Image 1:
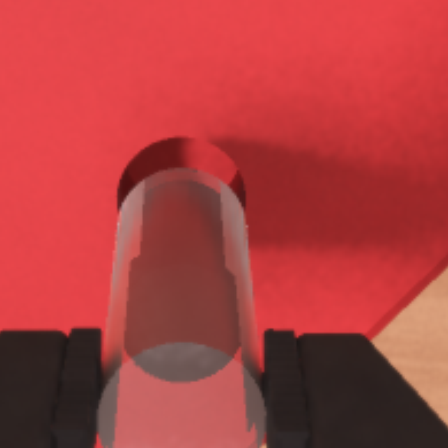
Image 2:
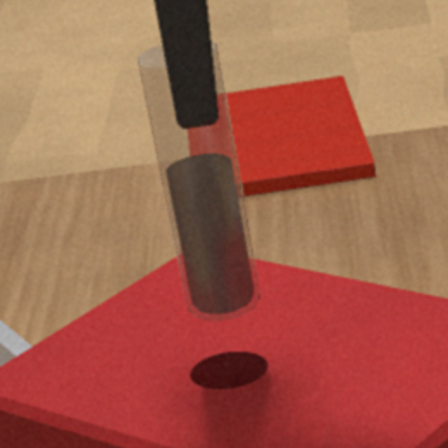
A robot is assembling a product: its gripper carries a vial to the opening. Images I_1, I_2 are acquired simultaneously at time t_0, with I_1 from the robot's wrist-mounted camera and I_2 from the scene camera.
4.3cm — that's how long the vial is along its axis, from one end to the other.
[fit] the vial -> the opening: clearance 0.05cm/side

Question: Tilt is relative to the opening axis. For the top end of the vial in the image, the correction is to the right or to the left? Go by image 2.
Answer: right
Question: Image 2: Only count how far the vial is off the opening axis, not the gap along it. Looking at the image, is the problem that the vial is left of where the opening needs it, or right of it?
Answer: It's right of it.
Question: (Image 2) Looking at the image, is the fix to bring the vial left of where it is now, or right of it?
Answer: The fix is to bring it left.
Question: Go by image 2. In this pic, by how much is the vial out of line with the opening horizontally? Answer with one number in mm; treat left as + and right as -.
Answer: -0.9 mm
